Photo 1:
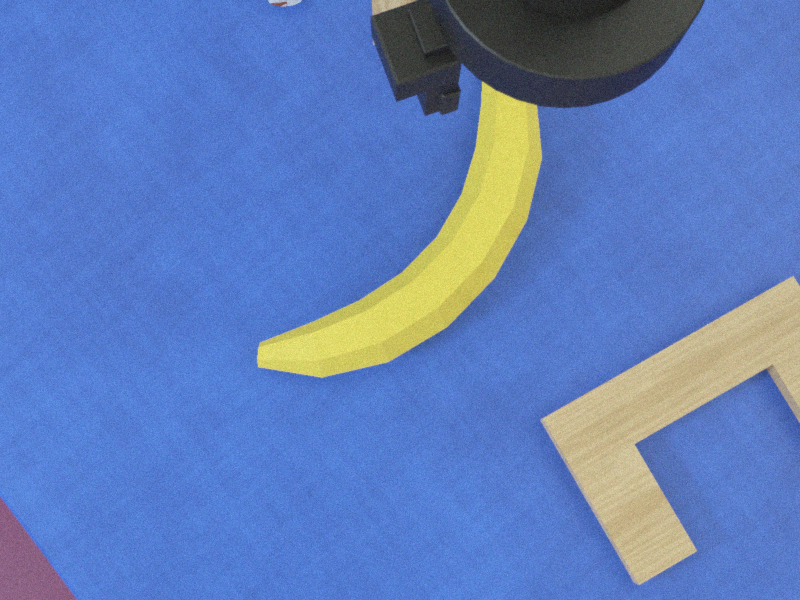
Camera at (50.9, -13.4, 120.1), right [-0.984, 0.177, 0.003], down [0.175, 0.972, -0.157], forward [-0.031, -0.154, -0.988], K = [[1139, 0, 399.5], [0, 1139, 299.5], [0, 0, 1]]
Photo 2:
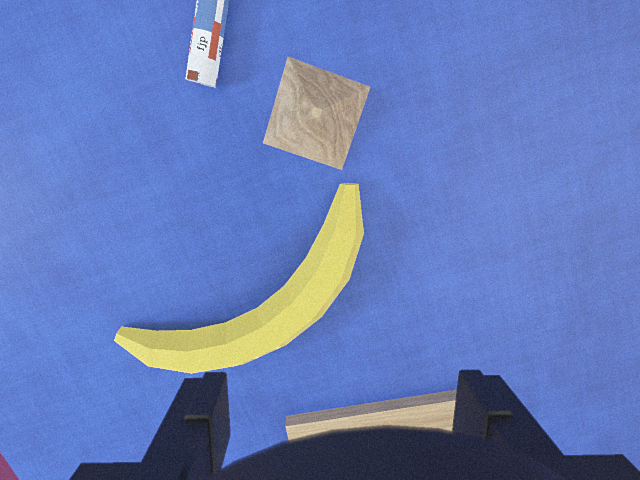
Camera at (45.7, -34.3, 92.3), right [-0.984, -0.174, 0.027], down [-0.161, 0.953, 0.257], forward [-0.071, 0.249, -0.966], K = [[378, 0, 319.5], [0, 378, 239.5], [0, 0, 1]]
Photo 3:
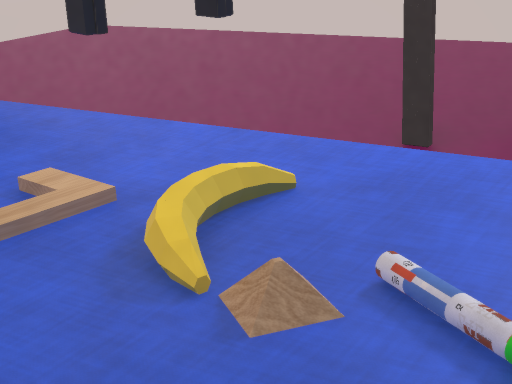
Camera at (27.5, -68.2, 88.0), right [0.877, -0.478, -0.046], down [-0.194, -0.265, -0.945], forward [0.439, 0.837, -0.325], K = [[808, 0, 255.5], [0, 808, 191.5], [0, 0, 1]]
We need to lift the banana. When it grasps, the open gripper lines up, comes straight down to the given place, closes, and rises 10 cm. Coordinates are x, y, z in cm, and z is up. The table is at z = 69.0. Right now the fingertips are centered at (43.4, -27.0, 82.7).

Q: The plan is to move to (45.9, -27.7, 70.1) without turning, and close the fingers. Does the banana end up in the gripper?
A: No

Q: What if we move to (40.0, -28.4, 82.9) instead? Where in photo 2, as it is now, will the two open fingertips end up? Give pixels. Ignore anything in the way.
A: (352, 384) and (582, 382)

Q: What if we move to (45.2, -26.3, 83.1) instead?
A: (162, 426) and (395, 423)

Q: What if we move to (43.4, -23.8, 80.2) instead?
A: (232, 432) and (408, 429)

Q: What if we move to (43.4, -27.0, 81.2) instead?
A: (238, 374) and (438, 372)

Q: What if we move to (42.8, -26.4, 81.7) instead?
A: (253, 403) and (457, 401)
